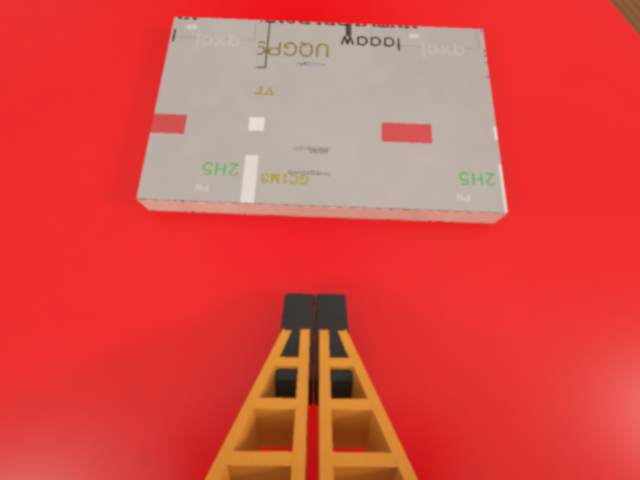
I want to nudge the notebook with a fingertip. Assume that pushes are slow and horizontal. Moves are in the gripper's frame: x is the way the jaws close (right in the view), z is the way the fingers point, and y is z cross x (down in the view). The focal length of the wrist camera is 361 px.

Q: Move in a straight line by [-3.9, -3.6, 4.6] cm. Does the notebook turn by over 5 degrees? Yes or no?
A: Yes

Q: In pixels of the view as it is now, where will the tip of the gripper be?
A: [215, 150]

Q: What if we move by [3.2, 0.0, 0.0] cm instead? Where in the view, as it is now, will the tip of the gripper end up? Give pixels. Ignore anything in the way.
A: [412, 308]
